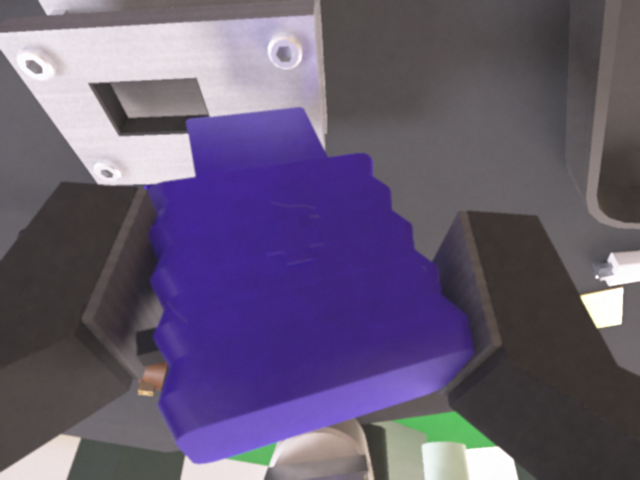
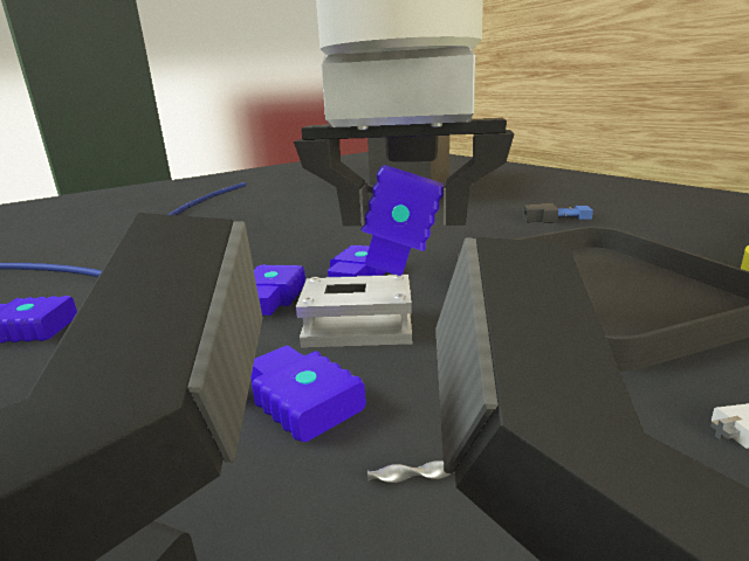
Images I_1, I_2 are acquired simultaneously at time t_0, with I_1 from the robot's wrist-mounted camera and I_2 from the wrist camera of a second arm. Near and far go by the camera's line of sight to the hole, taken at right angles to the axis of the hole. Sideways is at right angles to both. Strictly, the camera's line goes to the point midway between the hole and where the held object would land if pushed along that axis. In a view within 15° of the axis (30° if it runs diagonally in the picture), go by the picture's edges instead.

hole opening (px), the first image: (154, 109)
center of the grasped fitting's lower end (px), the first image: (248, 138)
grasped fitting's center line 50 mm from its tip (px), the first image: (333, 404)
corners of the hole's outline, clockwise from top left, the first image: (91, 85), (195, 80), (212, 131), (119, 134)
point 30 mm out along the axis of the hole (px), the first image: (104, 220)
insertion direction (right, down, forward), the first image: [0.03, -0.80, 0.60]
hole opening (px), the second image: (345, 288)
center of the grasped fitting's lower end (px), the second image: (384, 267)
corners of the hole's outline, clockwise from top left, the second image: (327, 284), (365, 283), (364, 292), (325, 293)
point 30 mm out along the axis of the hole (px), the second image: (341, 235)
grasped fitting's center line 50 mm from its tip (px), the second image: (412, 176)
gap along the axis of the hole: 11 mm
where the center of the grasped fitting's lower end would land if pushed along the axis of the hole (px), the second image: (385, 286)
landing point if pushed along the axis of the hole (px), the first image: (255, 103)
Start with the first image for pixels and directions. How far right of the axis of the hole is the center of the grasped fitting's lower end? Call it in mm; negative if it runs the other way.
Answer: +18
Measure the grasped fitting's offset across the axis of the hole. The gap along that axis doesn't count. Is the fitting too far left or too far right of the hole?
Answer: right
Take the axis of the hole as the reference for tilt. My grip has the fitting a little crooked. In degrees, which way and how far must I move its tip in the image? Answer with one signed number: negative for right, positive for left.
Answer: -16°
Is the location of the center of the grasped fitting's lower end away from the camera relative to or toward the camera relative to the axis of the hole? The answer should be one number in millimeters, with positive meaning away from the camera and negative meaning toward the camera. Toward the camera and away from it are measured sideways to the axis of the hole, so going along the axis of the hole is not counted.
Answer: -11
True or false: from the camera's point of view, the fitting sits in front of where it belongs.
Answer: True
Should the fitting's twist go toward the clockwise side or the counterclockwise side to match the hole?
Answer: counterclockwise
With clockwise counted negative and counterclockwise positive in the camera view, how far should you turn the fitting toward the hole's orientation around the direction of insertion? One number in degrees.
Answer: +8°
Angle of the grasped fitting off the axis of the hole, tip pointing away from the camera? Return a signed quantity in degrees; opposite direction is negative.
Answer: +11
